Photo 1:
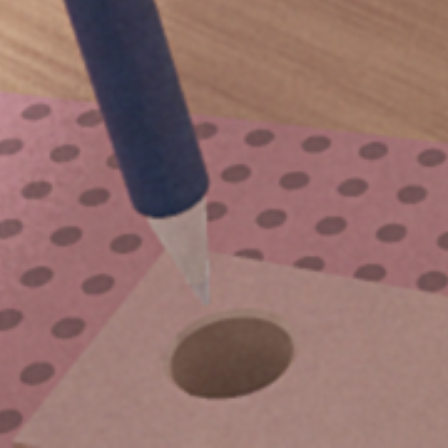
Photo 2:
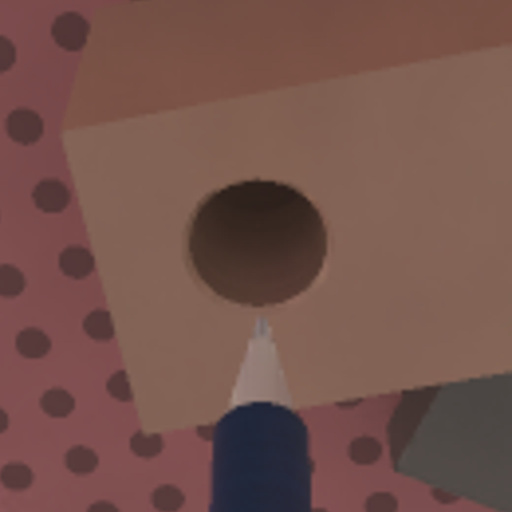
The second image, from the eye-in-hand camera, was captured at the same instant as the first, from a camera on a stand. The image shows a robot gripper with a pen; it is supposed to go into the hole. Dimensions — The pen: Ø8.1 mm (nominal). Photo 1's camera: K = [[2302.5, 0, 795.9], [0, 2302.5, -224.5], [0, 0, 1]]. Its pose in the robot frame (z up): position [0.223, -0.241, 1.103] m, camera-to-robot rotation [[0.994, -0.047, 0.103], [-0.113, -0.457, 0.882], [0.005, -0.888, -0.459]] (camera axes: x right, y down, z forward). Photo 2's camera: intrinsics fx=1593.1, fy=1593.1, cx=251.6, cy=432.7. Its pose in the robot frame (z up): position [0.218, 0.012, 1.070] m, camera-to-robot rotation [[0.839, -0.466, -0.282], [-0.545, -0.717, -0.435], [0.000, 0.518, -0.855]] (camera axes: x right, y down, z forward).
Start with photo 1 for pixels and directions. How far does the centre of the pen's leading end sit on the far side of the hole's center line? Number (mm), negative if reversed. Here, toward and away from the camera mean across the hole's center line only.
-2.4
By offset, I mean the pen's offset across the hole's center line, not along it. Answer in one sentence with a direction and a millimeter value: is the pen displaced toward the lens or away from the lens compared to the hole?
It is displaced 2.4 mm toward the lens.
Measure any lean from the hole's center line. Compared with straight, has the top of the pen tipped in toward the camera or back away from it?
It has tipped 6.0 degrees in toward the camera.
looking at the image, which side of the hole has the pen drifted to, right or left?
left
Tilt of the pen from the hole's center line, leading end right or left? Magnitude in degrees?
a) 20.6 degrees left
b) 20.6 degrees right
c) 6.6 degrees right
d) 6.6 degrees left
c
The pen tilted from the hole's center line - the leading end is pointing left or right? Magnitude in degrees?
6.6 degrees right
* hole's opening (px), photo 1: (231, 352)
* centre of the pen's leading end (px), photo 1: (206, 302)
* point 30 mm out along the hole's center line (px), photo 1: (200, 127)
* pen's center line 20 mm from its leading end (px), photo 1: (162, 167)
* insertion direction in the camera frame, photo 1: [-0.01, 0.89, 0.46]
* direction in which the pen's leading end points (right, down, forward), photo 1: [0.07, 0.82, 0.57]
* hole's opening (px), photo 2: (258, 247)
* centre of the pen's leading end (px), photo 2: (261, 320)
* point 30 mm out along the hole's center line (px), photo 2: (259, 405)
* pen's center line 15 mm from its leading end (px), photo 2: (261, 425)
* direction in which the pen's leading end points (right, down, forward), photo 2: [0.01, -0.64, 0.76]
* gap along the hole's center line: 9.3 mm
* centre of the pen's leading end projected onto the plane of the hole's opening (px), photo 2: (261, 276)
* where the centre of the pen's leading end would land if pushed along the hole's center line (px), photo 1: (215, 370)
